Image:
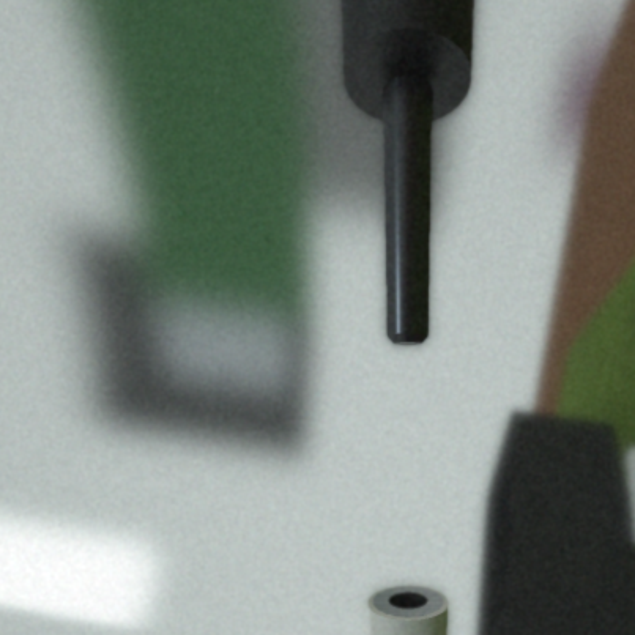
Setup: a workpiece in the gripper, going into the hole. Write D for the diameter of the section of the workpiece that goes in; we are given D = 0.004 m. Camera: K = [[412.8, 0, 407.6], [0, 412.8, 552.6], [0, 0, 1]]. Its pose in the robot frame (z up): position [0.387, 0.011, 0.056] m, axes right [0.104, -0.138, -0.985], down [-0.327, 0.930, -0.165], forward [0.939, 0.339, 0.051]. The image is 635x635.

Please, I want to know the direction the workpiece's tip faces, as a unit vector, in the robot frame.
[0.00, 0.99, -0.14]

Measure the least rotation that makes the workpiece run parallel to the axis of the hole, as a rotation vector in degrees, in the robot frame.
[0, 0, 0]

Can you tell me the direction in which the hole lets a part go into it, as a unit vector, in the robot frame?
[0.00, 0.99, -0.14]

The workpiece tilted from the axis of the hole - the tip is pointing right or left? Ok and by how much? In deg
0.0°

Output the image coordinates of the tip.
[407, 344]

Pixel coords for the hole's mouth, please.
[408, 600]

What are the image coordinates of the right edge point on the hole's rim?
[427, 600]

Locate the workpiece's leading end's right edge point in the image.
[423, 344]

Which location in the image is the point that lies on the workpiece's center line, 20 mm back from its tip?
[407, 49]

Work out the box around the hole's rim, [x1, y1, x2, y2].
[388, 592, 427, 609]

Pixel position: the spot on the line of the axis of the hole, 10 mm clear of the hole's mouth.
[408, 513]

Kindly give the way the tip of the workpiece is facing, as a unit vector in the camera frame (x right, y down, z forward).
[0.00, 0.94, 0.33]

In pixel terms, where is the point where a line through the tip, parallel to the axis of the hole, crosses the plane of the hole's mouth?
[407, 600]

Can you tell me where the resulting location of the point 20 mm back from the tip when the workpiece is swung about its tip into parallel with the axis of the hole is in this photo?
[407, 49]
